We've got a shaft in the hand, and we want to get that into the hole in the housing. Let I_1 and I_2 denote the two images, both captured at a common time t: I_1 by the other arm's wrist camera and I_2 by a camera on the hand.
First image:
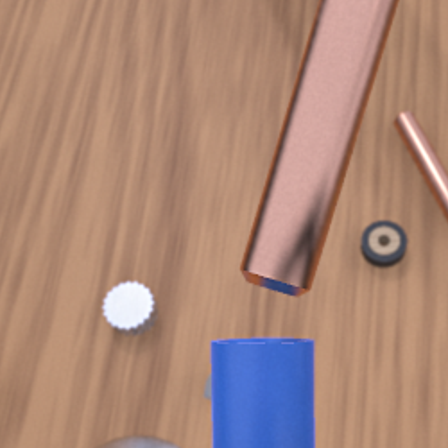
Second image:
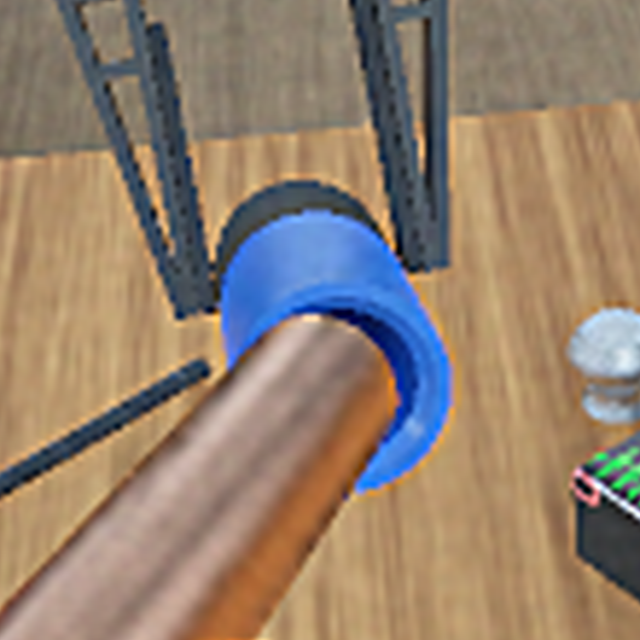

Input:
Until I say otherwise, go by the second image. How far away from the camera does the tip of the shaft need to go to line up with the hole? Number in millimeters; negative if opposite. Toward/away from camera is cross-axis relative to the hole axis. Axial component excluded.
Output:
4

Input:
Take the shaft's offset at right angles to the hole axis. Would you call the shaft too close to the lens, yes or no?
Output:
Yes

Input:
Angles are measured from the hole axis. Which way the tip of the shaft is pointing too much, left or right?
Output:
It points too much to the right.

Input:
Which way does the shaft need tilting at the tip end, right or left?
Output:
Left

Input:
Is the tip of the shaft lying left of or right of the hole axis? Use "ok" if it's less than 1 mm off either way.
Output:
Left

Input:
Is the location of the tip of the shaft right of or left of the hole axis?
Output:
Left

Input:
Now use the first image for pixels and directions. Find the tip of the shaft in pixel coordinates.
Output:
(272, 289)

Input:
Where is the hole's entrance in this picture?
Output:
(262, 340)

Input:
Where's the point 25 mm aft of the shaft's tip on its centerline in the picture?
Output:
(309, 166)

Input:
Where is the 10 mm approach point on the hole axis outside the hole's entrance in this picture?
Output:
(262, 291)

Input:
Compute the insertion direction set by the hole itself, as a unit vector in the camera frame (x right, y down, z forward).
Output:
[0.01, 1.00, 0.05]

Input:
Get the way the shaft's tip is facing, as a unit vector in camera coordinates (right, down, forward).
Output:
[-0.29, 0.95, 0.08]

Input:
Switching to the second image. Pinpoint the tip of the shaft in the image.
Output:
(321, 387)

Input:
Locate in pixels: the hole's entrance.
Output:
(341, 388)

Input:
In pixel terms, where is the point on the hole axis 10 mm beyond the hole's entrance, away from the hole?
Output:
(351, 417)

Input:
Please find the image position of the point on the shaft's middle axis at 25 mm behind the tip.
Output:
(252, 476)

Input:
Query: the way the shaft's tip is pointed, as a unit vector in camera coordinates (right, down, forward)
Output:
[0.30, -0.20, 0.93]

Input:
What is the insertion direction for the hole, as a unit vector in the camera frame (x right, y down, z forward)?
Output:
[0.00, -0.18, 0.98]

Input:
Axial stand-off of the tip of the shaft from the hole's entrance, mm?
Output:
10 mm

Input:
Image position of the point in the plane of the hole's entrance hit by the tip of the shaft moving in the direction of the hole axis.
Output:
(313, 359)

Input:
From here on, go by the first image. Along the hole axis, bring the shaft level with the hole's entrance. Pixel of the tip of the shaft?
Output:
(272, 341)

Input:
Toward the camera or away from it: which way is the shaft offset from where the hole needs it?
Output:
Toward

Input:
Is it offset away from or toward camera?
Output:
Toward
